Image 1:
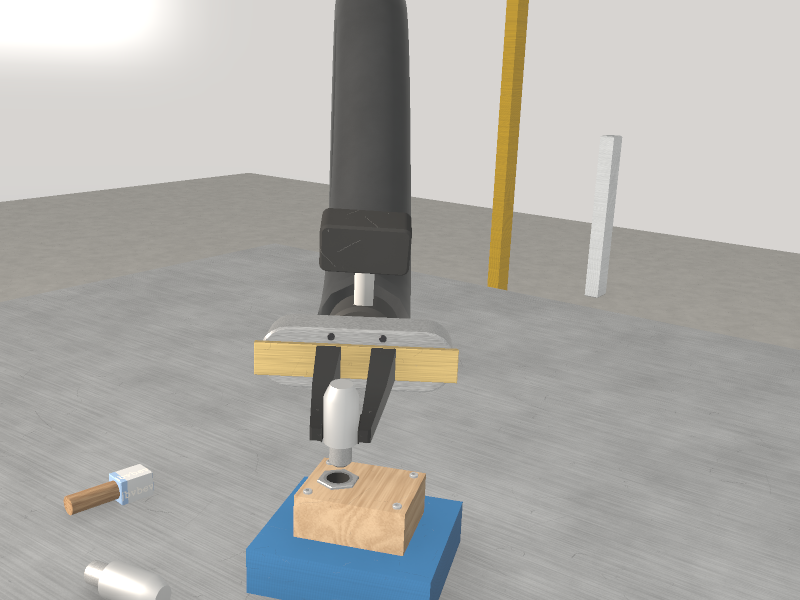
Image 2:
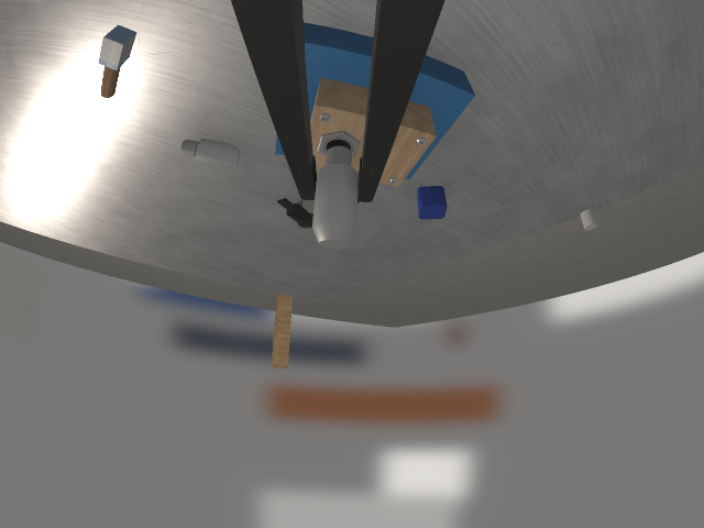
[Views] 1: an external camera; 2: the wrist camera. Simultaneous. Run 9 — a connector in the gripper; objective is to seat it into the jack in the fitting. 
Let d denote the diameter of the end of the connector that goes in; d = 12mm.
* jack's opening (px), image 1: [338, 477]
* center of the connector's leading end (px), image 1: [340, 463]
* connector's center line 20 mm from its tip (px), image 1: [340, 430]
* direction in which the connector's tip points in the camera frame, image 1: [-0.04, 0.94, 0.35]
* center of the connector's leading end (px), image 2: [339, 151]
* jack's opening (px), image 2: [338, 148]
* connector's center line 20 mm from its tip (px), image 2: [337, 186]
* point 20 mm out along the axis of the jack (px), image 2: [336, 179]
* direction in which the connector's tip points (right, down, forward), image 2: [0.03, -0.96, 0.26]
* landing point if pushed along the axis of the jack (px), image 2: [340, 142]
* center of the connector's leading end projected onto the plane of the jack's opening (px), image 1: [340, 474]

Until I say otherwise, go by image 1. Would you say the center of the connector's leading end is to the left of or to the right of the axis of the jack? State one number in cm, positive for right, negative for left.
0.1

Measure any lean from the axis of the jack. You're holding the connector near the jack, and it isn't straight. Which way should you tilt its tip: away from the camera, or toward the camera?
toward

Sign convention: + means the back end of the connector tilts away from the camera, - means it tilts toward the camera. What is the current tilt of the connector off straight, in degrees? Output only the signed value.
-4.8

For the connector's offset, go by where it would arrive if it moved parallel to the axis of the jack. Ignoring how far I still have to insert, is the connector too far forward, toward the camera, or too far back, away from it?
It's too far back.

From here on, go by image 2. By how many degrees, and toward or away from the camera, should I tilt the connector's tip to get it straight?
4.8 degrees, away from the camera.
